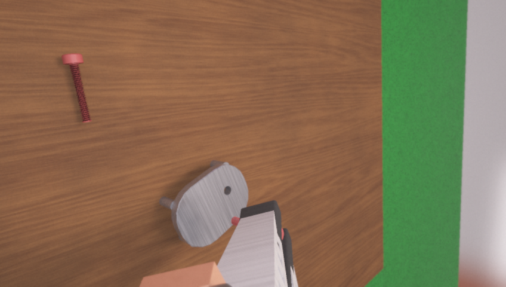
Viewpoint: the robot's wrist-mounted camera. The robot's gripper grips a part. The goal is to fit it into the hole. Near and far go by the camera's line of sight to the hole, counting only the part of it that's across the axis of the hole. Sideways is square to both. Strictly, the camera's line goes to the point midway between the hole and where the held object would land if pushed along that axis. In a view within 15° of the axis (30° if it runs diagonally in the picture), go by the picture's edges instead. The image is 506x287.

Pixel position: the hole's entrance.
(227, 190)
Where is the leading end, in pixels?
(234, 220)
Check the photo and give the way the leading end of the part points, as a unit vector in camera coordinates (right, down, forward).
[-0.69, -0.05, 0.73]
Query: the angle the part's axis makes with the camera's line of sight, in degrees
43
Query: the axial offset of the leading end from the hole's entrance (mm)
23.1
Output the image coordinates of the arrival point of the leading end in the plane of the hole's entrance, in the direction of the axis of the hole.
(206, 209)
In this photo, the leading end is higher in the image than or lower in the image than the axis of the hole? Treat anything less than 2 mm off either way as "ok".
lower
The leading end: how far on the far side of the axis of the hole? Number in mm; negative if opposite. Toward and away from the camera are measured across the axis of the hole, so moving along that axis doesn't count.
-9.8
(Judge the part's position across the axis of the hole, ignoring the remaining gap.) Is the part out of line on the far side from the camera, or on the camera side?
On the camera side, 9.8 mm.
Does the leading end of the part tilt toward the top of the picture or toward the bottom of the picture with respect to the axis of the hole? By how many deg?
Unclear from this view: somewhere between 9° up and 28° down. A closer look or another angle would help.
